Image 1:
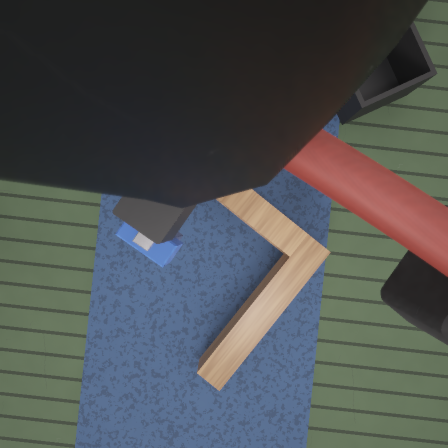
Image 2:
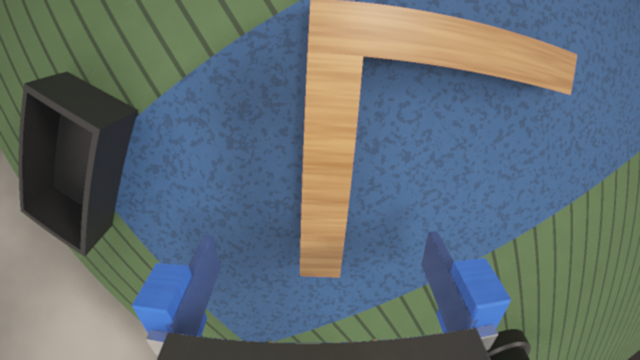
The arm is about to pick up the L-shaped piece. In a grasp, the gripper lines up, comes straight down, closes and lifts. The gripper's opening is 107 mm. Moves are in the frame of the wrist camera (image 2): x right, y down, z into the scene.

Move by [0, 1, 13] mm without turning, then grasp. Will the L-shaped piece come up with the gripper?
No
